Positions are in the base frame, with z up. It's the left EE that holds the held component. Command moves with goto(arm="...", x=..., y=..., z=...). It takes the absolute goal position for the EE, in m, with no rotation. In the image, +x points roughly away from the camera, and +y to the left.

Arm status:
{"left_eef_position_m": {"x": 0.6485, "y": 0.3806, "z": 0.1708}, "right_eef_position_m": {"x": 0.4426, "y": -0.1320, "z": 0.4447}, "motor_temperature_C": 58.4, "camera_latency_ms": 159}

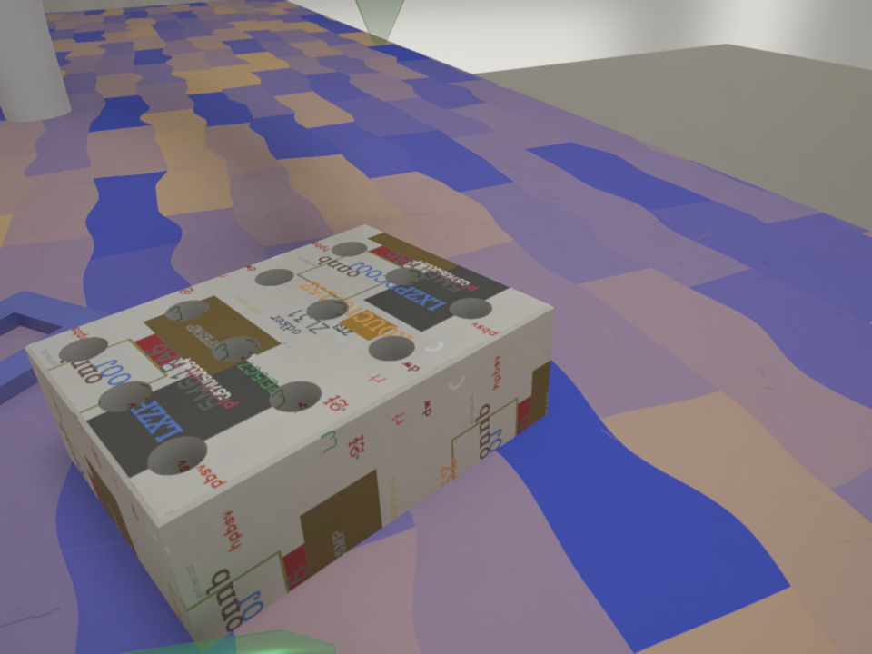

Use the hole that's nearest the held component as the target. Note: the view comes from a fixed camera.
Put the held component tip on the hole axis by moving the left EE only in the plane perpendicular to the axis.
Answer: goto(arm="left", x=0.6428, y=0.3838, z=0.1708)

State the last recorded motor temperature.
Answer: 58.4 C
